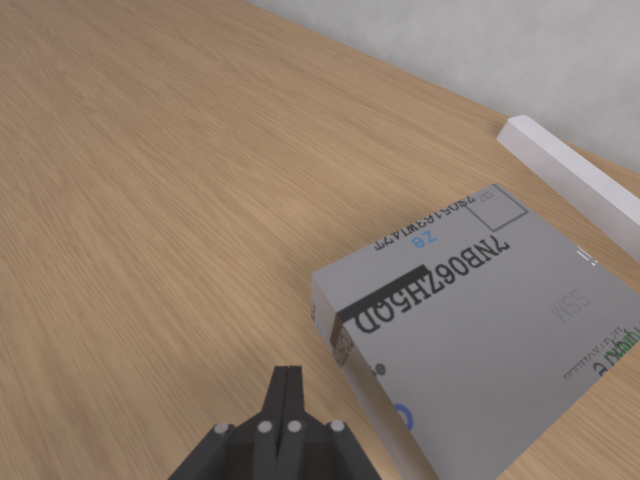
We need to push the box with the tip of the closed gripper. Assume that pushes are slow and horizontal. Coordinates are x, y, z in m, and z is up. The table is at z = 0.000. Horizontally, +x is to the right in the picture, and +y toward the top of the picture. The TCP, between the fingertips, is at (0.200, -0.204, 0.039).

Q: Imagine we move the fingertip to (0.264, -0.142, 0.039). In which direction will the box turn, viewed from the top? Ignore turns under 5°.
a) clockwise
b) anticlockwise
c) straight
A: a
